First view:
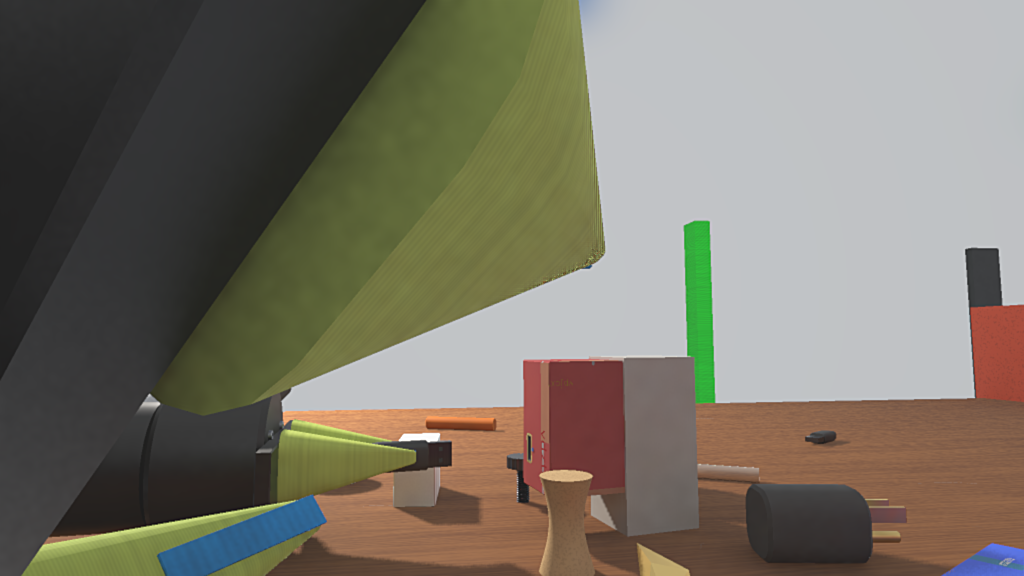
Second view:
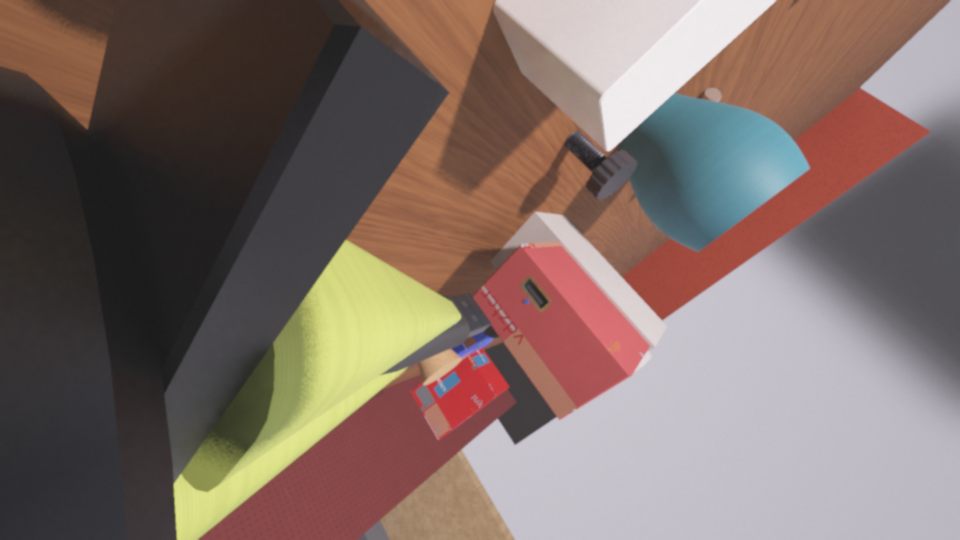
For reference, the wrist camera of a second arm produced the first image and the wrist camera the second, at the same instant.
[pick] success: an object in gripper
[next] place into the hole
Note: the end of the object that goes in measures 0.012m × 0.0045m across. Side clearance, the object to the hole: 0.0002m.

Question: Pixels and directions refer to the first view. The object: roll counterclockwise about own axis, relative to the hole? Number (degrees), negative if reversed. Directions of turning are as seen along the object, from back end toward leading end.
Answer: 0

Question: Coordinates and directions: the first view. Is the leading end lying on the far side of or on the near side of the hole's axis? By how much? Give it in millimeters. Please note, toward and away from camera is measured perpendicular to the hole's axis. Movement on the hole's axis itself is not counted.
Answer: 0.2 mm to the far side
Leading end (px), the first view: (451,453)
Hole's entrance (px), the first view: (529,447)
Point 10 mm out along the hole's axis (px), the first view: (510,449)
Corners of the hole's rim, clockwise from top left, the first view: (527,434), (530,436), (531,461), (527,459)
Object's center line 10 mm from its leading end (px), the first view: (430,454)
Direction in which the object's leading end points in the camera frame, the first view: [0.95, 0.03, 0.32]
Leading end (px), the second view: (476,311)
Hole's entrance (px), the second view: (535,293)
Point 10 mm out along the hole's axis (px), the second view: (523,297)
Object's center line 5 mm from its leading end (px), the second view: (466,315)
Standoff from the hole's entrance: 40.7 mm
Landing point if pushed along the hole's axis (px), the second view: (535,293)
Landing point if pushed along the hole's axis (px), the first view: (529,448)

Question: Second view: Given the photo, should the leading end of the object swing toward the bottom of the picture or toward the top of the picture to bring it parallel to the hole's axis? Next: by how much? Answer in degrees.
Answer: 0°
